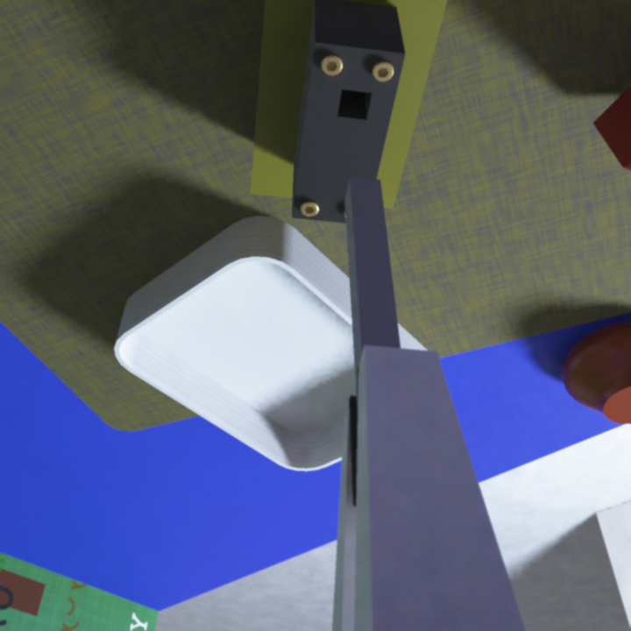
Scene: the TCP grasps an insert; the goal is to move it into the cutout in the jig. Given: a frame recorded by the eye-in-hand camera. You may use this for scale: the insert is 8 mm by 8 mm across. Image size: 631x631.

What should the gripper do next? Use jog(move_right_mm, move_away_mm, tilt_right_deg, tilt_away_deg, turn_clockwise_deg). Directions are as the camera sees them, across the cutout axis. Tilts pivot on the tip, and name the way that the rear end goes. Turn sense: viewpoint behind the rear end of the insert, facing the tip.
jog(-0.4, -0.1, 0, 0, 0)

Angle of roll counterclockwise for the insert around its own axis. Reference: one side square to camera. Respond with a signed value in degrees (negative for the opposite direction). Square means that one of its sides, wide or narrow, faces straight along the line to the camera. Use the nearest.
-14
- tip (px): (362, 190)
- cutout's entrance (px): (354, 104)
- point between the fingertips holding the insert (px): (387, 384)
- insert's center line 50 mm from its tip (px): (375, 334)
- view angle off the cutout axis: 30°
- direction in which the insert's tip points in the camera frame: [-0.01, -0.72, 0.69]
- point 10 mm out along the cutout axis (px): (355, 122)
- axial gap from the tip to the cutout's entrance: 43 mm
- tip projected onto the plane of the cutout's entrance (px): (355, 105)
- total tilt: 0°
